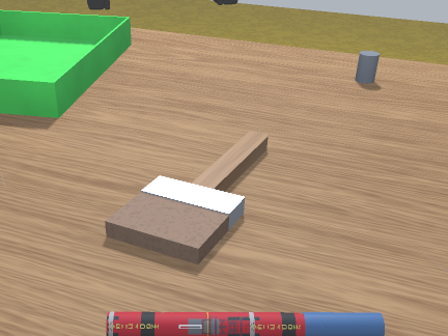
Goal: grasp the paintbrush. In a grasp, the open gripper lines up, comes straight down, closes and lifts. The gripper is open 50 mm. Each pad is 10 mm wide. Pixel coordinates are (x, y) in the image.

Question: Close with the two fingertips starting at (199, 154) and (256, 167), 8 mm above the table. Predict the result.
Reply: It's held firmly, and lifts cleanly.
